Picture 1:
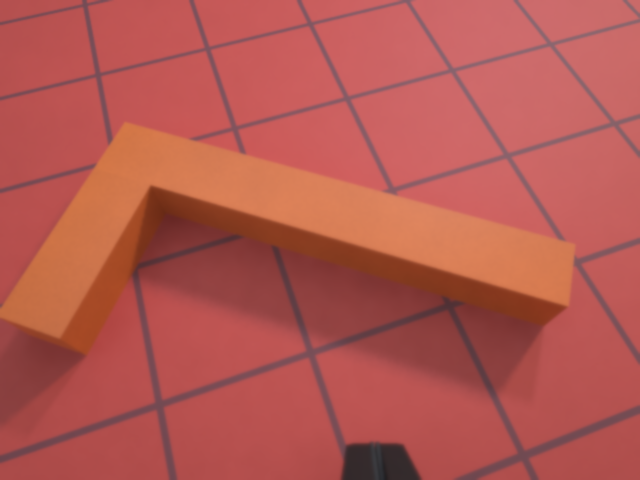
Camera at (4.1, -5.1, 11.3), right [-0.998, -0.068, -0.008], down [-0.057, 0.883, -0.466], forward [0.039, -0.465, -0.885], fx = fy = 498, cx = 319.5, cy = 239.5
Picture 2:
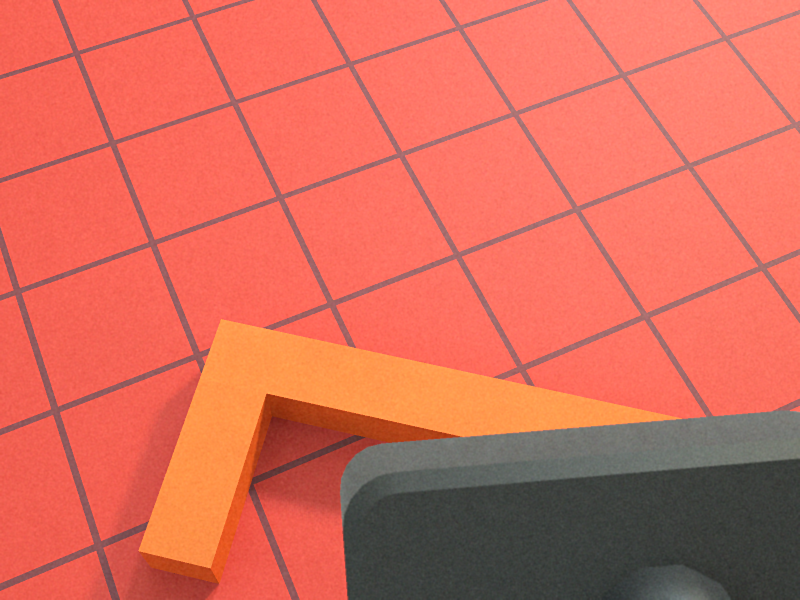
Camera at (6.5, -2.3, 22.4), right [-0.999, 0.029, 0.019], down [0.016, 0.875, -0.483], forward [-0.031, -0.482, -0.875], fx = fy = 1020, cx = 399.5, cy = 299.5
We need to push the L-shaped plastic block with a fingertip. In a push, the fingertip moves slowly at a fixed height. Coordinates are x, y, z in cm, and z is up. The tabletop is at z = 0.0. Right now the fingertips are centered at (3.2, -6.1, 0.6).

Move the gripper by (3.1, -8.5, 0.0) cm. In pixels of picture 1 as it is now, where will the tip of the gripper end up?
(269, 116)

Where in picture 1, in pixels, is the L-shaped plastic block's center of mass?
(264, 229)

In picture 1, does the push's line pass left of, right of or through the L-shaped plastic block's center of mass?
Right of it

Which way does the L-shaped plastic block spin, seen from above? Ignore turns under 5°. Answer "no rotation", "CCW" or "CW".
CCW
